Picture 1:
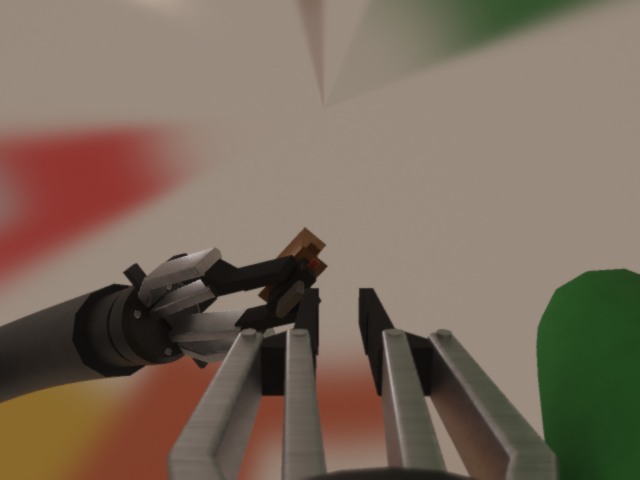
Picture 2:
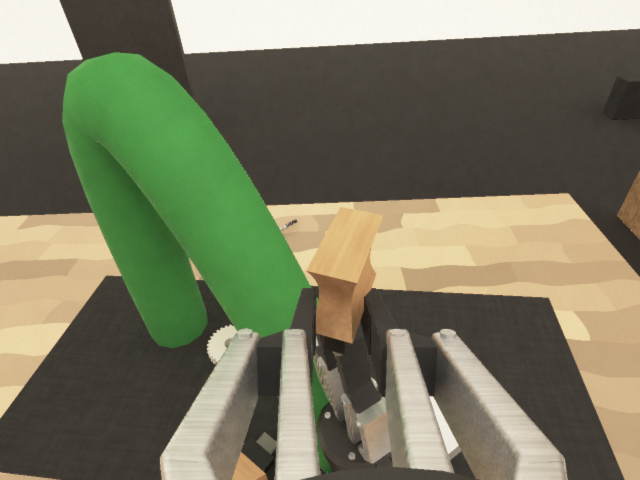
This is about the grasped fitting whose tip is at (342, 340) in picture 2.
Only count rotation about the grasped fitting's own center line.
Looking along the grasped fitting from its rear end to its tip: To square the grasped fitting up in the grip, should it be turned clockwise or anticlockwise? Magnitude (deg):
Anticlockwise, 19°
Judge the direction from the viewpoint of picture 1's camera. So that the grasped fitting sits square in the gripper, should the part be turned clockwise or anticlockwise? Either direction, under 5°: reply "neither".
Clockwise
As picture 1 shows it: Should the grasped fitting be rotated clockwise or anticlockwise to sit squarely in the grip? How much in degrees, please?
Clockwise, 19°
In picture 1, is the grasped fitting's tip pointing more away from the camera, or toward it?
Toward
